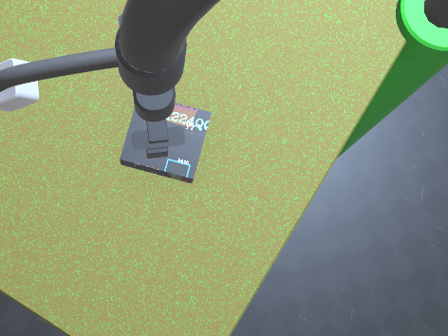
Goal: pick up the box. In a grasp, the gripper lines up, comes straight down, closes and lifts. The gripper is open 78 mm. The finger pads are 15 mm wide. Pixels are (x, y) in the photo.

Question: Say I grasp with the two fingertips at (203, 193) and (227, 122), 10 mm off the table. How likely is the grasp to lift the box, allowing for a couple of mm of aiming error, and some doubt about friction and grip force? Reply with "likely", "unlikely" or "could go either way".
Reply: unlikely
